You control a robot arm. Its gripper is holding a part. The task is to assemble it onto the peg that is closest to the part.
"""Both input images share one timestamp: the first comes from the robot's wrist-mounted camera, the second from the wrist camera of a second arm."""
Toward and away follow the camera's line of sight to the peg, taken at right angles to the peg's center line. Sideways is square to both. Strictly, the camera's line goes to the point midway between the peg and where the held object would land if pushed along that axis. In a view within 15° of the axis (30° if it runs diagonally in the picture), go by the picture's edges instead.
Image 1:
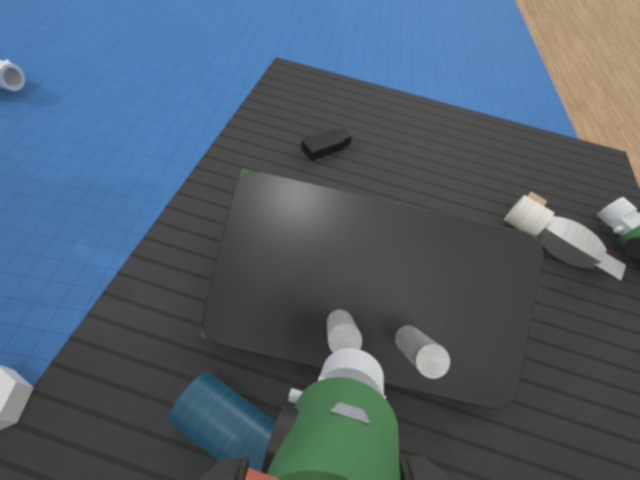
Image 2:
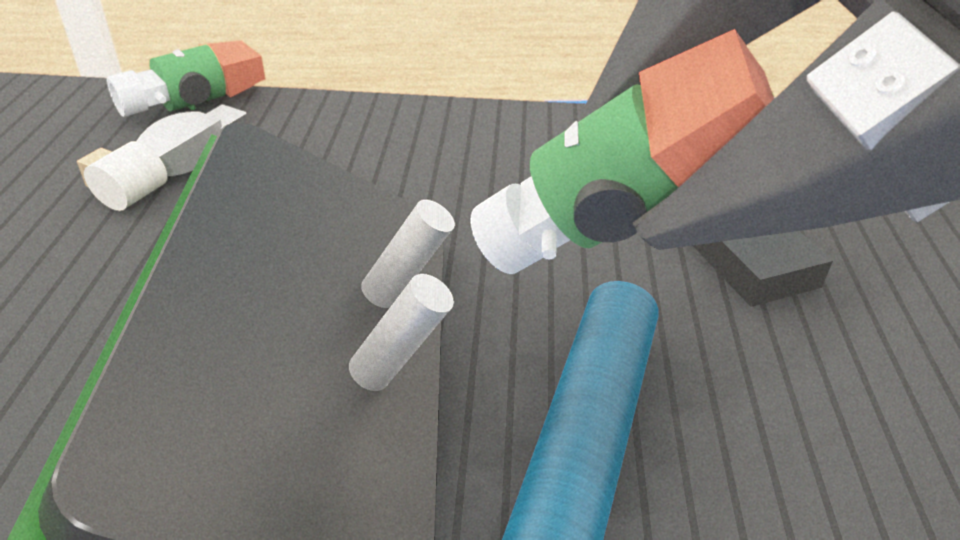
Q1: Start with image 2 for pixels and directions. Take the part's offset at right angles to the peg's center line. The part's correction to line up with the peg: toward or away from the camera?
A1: Toward
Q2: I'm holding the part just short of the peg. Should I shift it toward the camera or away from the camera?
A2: I should shift it toward the camera.
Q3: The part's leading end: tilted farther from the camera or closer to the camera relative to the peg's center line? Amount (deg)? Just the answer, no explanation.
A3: 1° farther
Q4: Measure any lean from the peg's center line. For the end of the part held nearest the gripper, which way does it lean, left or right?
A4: right
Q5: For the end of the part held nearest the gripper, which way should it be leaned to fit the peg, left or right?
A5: left
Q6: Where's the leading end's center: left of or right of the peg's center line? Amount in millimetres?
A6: 4 mm right
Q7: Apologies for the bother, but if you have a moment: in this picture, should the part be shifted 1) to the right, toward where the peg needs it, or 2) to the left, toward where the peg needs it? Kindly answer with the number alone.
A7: 2
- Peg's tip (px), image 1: (345, 340)
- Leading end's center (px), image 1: (352, 376)
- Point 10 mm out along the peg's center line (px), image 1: (347, 347)
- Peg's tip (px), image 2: (432, 292)
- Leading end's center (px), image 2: (496, 239)
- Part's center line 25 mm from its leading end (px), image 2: (573, 193)
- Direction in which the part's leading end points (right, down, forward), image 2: [-0.73, 0.43, 0.52]
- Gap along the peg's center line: 23 mm
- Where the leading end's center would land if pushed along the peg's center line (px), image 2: (450, 295)
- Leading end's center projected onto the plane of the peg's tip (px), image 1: (347, 356)
